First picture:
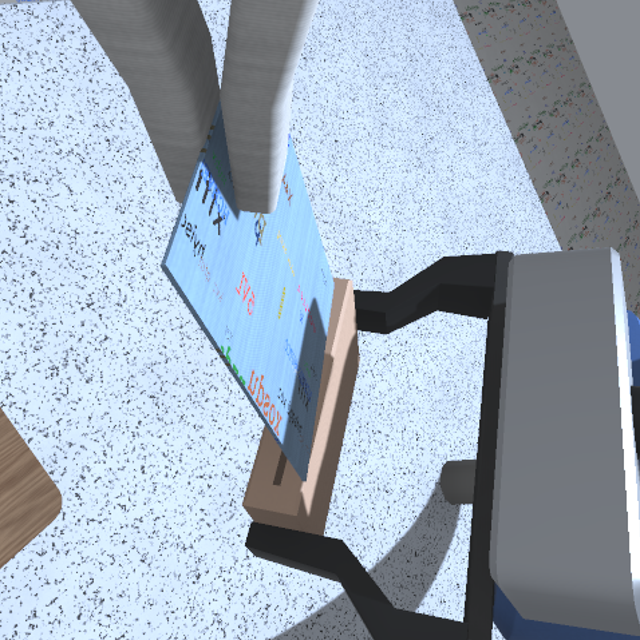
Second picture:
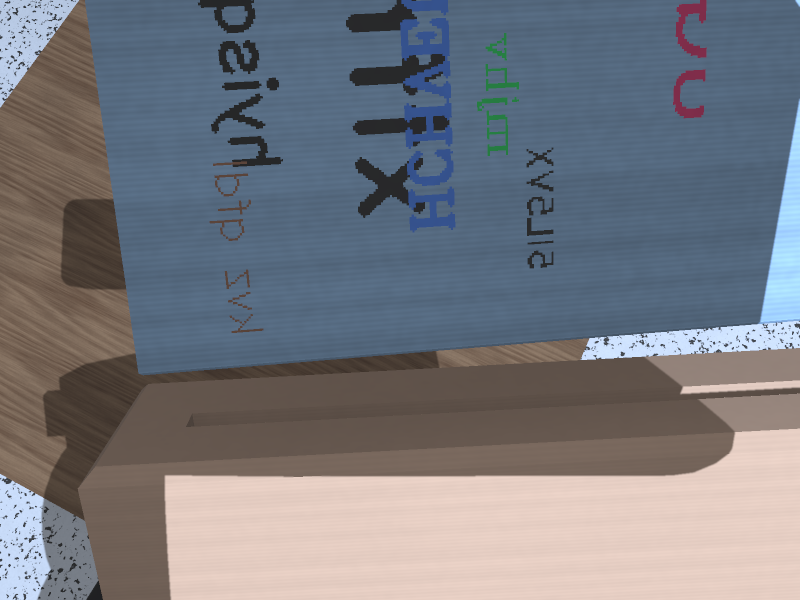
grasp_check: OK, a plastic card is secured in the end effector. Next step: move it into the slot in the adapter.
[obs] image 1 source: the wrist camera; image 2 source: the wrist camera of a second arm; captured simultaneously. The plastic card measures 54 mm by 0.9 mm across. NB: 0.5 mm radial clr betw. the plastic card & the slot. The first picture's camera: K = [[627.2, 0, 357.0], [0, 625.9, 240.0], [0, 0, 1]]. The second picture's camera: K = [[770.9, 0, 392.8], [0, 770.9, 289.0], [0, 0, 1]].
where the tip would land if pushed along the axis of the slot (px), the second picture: (591, 438)
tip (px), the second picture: (595, 336)
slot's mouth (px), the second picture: (579, 398)
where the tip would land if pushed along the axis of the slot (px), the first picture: (322, 384)
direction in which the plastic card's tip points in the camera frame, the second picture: [0.05, 0.97, 0.25]
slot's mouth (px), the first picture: (303, 379)

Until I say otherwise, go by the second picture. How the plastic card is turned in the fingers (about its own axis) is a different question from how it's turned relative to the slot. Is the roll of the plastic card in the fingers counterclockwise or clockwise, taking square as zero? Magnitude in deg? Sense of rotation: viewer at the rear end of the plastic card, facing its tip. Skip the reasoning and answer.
0°
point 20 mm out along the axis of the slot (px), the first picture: (294, 345)

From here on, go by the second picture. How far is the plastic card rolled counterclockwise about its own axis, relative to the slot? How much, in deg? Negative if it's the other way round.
6

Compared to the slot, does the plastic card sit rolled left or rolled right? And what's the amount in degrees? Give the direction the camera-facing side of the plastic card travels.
6° right
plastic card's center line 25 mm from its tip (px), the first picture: (300, 323)

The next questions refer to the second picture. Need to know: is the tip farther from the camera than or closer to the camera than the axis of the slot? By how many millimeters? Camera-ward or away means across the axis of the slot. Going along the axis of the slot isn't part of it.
5.2 mm closer

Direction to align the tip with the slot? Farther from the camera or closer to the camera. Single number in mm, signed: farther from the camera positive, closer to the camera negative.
5.2

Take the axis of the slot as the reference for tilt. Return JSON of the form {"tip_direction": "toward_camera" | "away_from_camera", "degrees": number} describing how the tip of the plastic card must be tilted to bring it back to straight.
{"tip_direction": "away_from_camera", "degrees": 5}
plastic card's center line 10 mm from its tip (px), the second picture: (597, 170)

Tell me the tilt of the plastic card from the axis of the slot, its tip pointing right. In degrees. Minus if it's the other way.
1
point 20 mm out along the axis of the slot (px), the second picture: (587, 108)
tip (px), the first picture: (320, 373)

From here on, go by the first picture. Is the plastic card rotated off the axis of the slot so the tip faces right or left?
right

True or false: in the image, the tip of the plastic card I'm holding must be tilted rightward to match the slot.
False
